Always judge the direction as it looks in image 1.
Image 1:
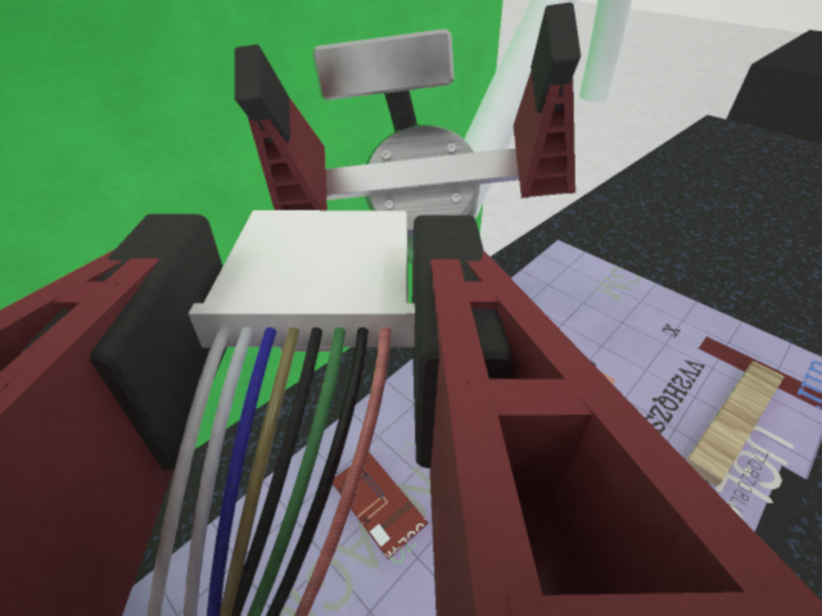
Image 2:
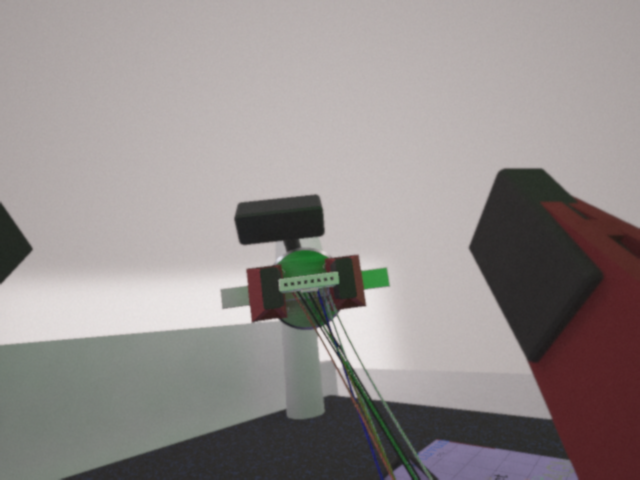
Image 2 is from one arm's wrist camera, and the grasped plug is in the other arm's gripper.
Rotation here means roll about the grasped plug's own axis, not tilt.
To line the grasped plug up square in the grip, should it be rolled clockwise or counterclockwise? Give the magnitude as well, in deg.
0°
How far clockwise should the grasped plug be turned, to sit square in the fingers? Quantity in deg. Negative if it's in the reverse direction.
0
